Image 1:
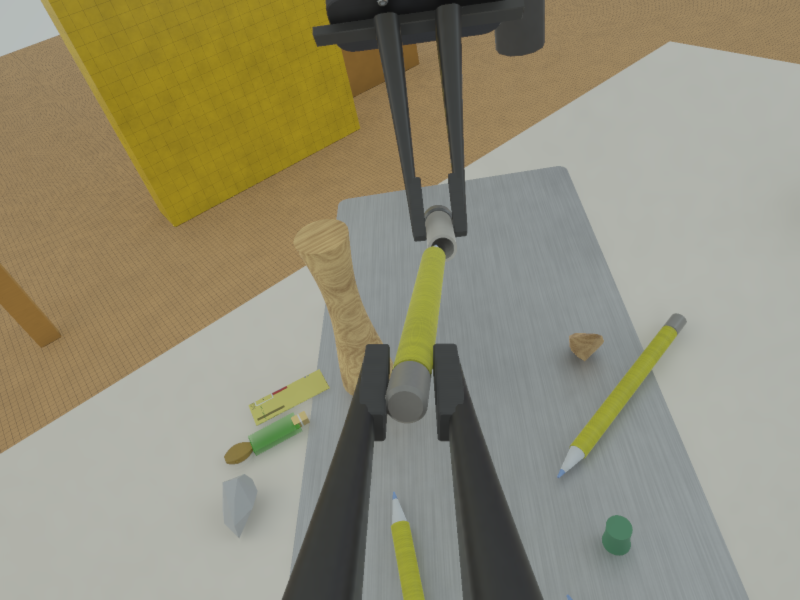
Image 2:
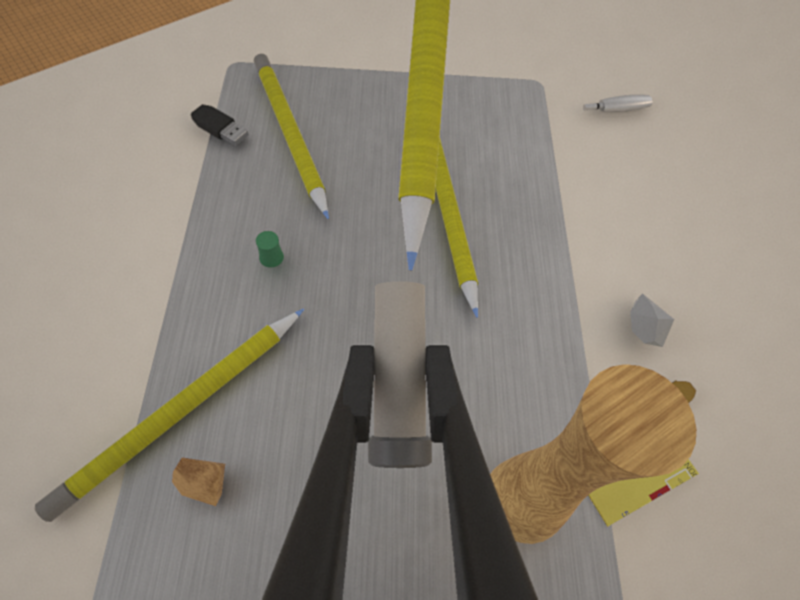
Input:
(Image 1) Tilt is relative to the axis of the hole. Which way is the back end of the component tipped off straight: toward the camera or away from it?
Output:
The back end is tipped toward the camera.
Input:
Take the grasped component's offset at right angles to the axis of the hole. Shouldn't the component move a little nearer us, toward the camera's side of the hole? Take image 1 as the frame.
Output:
No
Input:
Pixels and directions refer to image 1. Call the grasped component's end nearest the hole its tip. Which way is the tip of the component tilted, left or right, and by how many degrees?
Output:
Right, 5 degrees
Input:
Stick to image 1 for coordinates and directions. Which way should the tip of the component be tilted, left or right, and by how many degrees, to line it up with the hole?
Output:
Left, 5 degrees
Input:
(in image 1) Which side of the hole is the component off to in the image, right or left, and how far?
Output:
Left, 2.8 mm
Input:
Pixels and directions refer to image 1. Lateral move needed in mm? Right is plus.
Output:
2.8 mm
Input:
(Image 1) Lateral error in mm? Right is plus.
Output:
-2.8 mm
